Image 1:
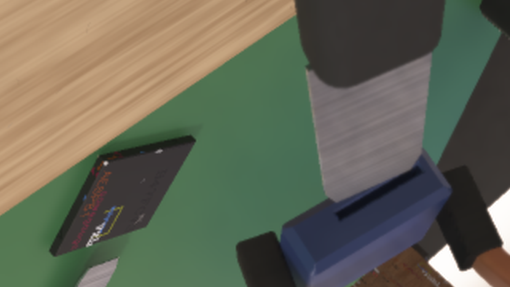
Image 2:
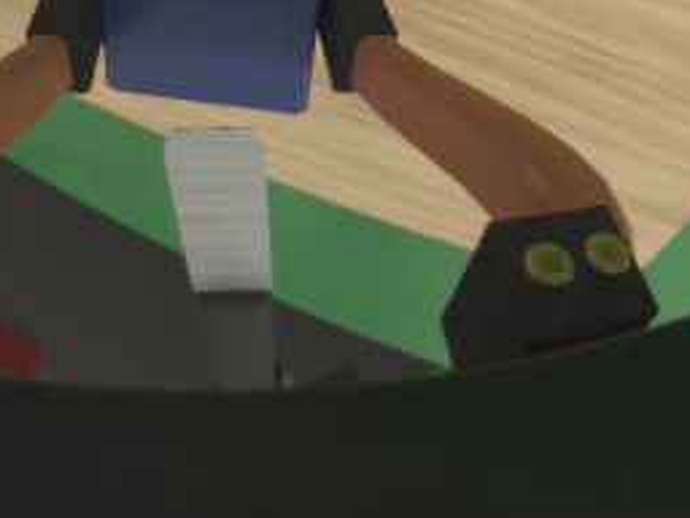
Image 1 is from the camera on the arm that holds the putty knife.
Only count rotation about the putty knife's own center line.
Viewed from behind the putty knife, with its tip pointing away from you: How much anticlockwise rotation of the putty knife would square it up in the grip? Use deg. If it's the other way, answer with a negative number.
-25
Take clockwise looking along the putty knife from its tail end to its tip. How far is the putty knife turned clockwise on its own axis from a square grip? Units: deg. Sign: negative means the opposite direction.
-25
